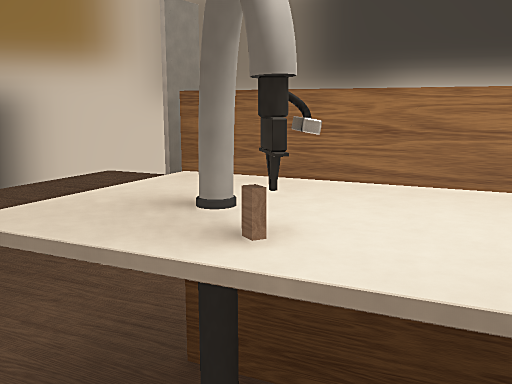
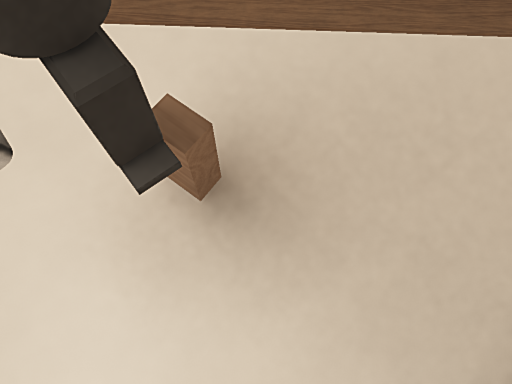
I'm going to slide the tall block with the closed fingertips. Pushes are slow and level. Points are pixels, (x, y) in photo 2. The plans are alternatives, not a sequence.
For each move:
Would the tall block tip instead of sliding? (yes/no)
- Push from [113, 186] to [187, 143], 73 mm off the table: yes
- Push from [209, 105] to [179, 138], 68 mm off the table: yes
